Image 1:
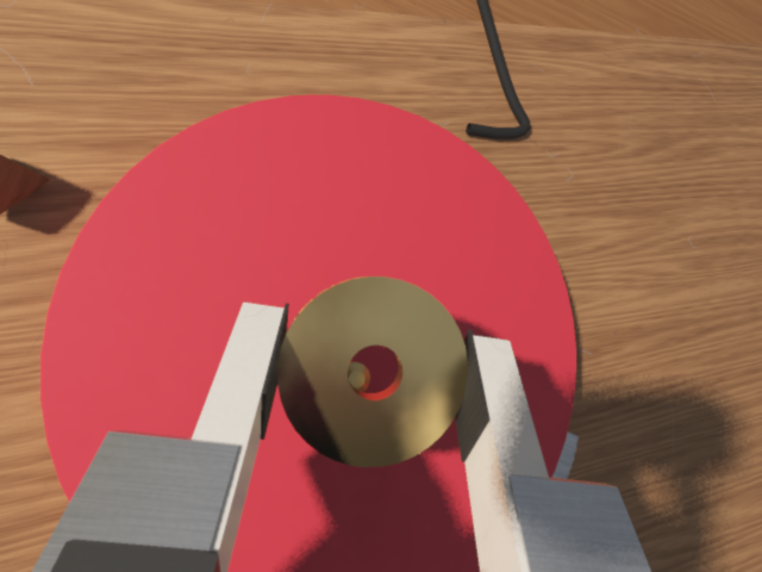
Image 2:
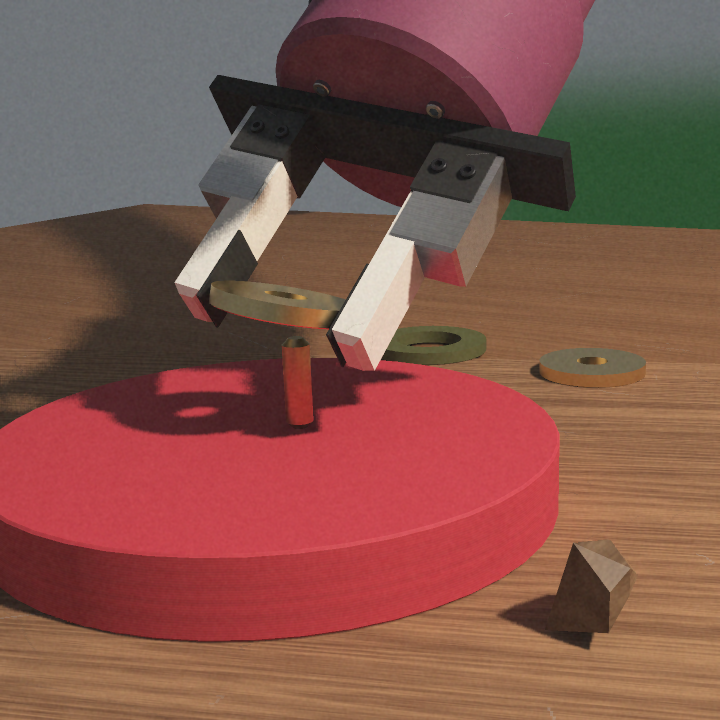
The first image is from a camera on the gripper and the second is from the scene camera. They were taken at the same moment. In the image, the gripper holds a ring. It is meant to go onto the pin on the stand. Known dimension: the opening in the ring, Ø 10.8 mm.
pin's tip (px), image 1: (356, 379)
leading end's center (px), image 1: (372, 367)
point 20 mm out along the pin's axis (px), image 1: (385, 390)
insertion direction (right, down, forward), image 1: [-0.30, 0.10, 0.95]
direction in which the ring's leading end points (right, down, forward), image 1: [-0.15, -0.04, 0.99]
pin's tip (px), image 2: (295, 337)
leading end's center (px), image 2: (283, 313)
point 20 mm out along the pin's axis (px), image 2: (291, 259)
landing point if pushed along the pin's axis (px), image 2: (284, 340)
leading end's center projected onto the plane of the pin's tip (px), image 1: (363, 365)

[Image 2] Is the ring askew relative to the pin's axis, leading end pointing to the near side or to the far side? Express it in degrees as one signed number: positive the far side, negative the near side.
-4

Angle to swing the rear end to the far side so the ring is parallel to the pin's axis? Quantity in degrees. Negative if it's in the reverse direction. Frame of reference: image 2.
-4

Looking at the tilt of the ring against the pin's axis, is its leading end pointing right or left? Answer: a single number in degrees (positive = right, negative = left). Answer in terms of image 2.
-12

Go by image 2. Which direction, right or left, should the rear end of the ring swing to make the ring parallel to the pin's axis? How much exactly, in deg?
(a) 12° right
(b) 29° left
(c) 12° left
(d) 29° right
c

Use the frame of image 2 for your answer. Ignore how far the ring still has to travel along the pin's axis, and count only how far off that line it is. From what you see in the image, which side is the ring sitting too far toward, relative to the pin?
The left

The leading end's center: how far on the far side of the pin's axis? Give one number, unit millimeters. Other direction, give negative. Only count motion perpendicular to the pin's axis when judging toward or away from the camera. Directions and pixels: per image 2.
-2.1

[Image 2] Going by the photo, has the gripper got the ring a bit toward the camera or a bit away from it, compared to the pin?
A bit toward the camera, 2.1 mm.
